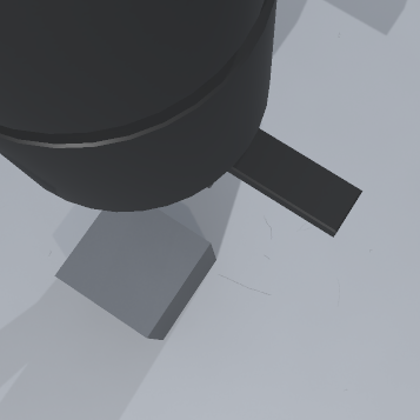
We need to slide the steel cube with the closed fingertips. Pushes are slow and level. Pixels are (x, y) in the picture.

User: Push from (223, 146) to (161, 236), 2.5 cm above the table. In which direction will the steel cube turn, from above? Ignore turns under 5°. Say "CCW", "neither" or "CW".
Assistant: neither
